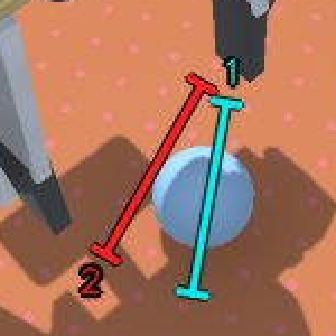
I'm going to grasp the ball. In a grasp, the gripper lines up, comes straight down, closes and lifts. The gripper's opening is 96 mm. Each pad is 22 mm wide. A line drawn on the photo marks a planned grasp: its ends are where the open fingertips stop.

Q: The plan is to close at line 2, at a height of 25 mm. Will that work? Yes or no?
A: No
